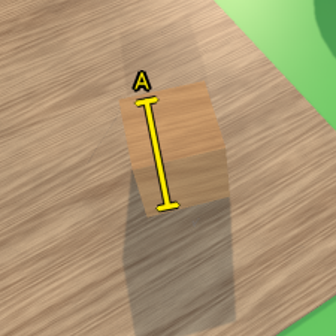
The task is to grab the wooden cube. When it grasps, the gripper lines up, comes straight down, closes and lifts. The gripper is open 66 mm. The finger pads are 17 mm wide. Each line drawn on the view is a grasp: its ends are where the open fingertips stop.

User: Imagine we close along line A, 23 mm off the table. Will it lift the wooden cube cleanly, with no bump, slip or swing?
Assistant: Yes
